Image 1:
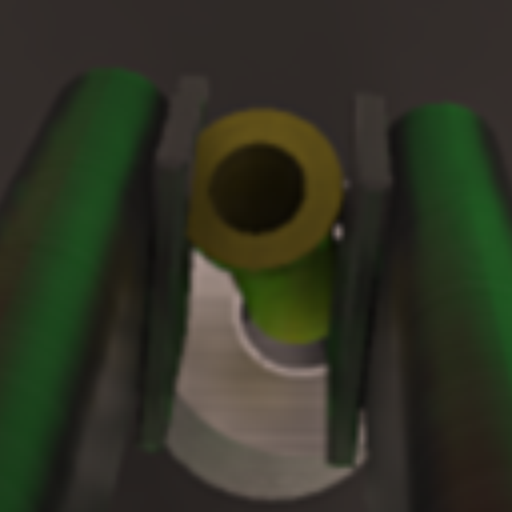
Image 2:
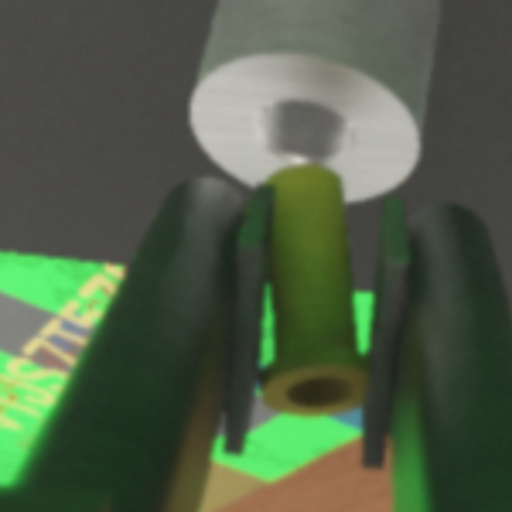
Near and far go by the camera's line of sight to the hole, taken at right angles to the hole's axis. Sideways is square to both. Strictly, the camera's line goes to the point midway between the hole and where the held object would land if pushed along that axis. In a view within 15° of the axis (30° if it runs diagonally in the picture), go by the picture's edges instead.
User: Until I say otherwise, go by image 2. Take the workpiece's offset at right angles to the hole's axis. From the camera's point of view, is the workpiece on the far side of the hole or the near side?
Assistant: The near side

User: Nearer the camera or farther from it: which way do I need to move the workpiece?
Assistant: Farther from it.

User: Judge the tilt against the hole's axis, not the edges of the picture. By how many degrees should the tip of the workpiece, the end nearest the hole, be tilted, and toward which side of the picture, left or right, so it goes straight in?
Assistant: 13° to the right

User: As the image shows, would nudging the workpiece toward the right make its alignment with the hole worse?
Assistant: Yes
